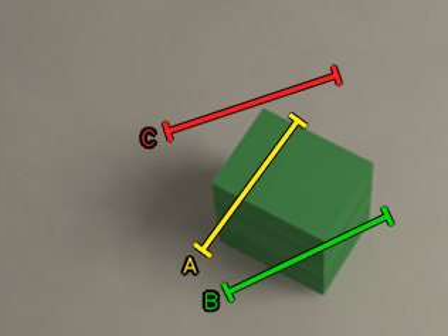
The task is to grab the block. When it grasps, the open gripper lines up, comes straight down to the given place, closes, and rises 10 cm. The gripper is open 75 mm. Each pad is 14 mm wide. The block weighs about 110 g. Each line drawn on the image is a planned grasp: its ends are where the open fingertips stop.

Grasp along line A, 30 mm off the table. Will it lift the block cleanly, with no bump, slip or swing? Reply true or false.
true
